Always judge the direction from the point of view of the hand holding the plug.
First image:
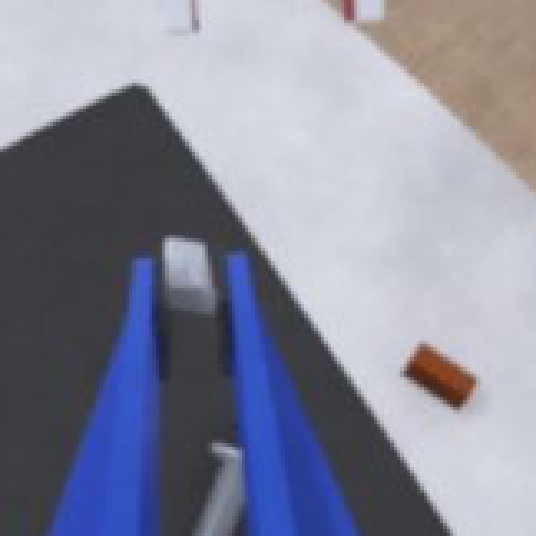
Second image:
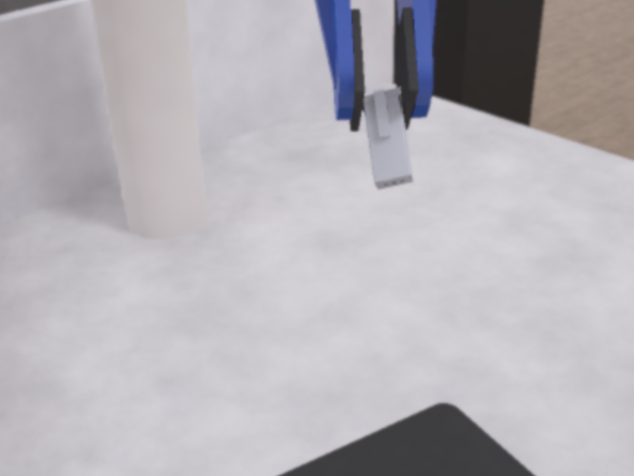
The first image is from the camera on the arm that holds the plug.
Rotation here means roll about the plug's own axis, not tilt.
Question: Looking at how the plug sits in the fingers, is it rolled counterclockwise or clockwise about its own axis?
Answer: clockwise

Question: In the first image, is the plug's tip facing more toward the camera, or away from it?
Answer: away

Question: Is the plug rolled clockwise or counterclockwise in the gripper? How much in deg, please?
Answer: clockwise, 18°
